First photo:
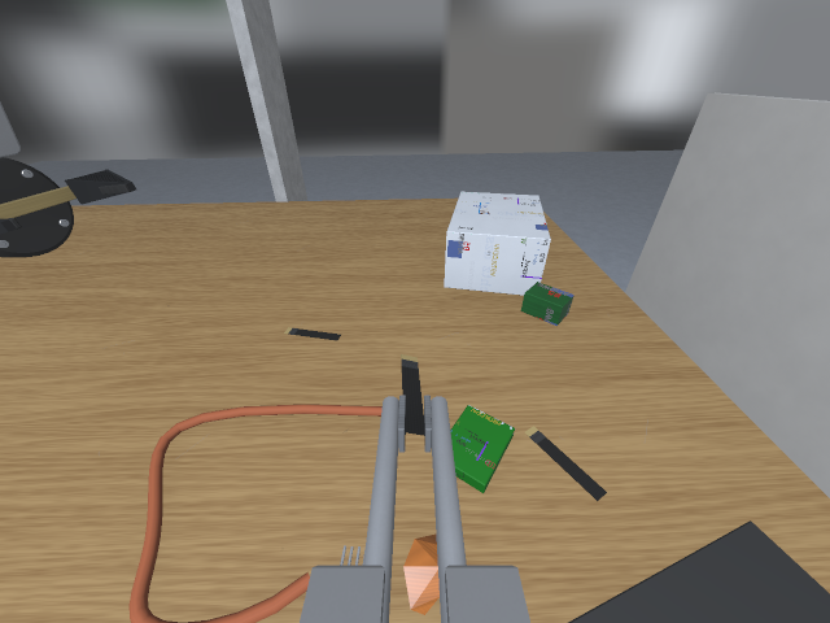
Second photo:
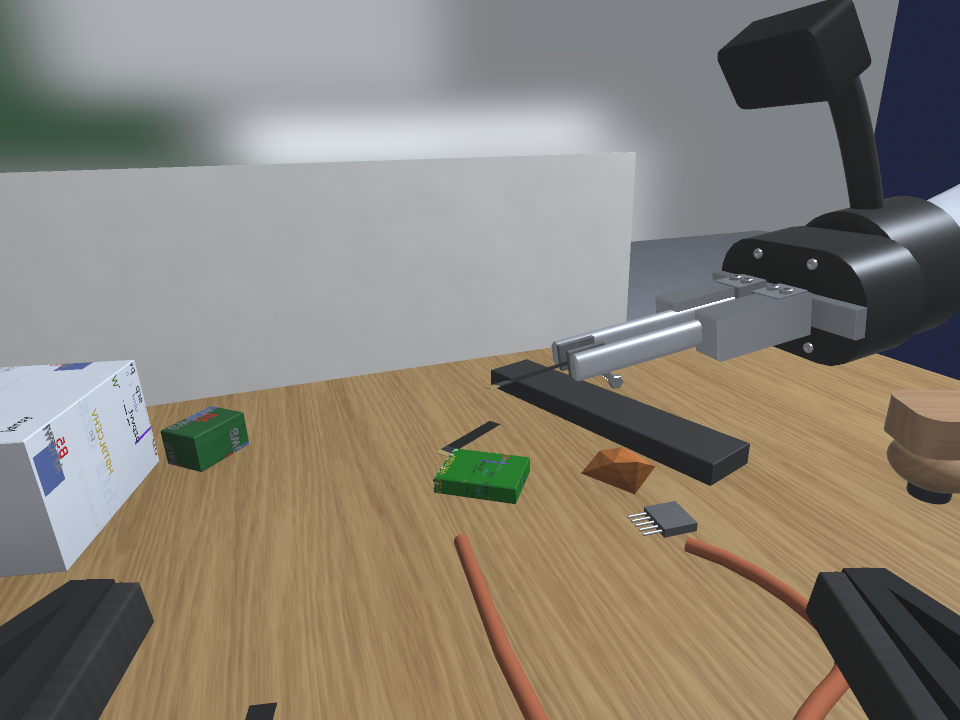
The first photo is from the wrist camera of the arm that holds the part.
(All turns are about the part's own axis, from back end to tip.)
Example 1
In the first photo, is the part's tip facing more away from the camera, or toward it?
Away
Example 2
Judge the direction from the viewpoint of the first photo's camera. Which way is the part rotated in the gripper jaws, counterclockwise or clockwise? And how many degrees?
Clockwise, 16°
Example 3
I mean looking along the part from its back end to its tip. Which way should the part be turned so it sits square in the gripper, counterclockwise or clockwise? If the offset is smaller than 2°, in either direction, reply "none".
Counterclockwise
